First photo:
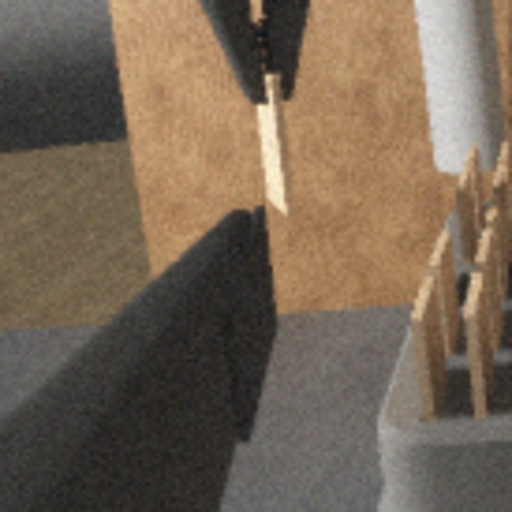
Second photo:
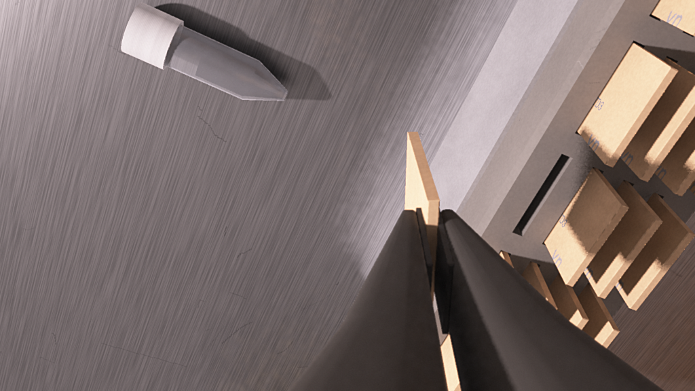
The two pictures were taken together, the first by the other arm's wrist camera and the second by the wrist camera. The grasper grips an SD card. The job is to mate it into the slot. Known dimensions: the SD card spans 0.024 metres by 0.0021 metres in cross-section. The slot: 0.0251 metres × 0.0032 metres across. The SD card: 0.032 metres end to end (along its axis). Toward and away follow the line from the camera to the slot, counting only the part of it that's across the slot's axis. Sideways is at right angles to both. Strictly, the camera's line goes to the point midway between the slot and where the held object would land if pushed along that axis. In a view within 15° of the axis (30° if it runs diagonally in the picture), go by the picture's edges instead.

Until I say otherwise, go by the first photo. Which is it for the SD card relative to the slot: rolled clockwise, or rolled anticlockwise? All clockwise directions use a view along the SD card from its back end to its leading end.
anticlockwise
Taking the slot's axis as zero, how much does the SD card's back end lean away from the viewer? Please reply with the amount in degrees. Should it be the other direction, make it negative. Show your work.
If it were straight, the SD card would be seen about 77° from end-on
It's seen about 78° from end-on
Its back end leans 78 - 77 = 1° away from the viewer, so its leading end points toward the viewer
Answer: 1
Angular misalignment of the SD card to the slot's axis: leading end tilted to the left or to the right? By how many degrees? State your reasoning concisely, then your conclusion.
Leading end at [281, 207]
30 mm back along its center line: [266, 80]
If it were straight, that would be at [263, 80]
The difference has a component of 2.7 px to the right
At about 4.34 px/mm, that's 2.7 / 4.34 = 0.6 mm
Its back end leans asin(0.6 / 30) = 1° that way, so its leading end points to the left
Answer: left, 1°
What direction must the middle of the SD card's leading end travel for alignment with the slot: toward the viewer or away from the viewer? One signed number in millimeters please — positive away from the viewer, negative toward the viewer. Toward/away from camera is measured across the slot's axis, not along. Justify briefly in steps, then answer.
The first photo: leading end at [281, 207], slot at [461, 289]
The second photo: leading end at [410, 183], slot at [541, 196]
Let g be the gap along the axis, d the offset away from the first photo's camera, and s the offset to the right in the first photo
s ≈ -39.3 mm
In the first photo it looks 23.5 mm out along the axis: 0.95 g + 0.3 d + 0.02 s = 23.5
In the second photo it looks -15.7 mm out along the axis: 0.53 g - 0.6 d + 0.6 s = -15.7
Solving: g = 23.2 mm, d = 7.4 mm
Answer: -7.4
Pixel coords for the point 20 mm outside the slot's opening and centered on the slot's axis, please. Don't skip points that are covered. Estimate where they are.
[452, 206]
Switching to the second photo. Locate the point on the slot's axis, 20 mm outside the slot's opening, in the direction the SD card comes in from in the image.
[563, 235]
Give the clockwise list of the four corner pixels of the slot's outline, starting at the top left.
[561, 153], [572, 158], [522, 236], [512, 232]
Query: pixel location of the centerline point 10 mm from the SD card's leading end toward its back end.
[415, 204]
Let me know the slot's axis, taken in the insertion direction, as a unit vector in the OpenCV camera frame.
[0.00, -0.46, 0.89]
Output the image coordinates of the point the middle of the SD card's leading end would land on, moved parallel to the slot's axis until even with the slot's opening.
[402, 141]
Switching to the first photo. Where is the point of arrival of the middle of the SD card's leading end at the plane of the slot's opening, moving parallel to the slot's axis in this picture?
[295, 301]
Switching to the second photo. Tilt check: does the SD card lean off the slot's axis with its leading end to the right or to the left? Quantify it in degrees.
left, 2°
